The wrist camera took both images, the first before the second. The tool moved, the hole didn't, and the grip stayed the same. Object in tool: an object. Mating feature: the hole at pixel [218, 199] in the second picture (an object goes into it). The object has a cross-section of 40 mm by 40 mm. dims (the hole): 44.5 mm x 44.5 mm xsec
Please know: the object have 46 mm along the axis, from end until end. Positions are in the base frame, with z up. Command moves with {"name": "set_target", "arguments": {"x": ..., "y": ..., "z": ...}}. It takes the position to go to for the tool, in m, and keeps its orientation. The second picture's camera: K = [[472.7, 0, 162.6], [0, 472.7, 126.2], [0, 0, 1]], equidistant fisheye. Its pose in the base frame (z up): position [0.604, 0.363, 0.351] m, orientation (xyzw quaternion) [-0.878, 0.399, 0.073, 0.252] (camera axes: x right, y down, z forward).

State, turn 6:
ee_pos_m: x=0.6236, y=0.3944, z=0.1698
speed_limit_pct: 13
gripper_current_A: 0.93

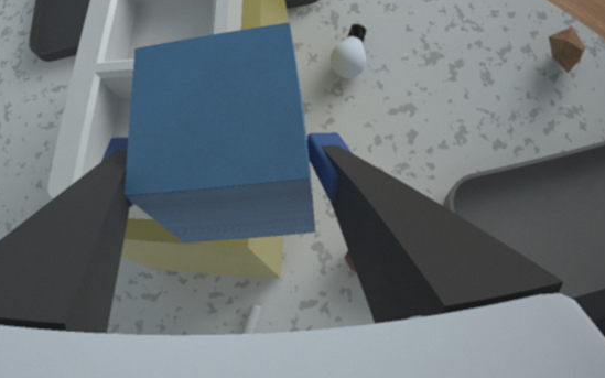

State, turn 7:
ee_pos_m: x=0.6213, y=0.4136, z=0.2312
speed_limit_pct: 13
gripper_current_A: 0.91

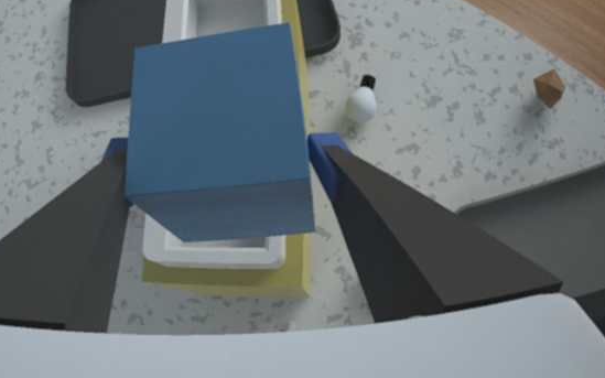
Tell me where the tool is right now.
x=0.6213, y=0.4136, z=0.2312
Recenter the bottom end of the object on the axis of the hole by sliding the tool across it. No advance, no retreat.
{"name": "set_target", "arguments": {"x": 0.6128, "y": 0.4392, "z": 0.2312}}
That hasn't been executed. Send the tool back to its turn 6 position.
{"name": "set_target", "arguments": {"x": 0.6236, "y": 0.3944, "z": 0.1698}}
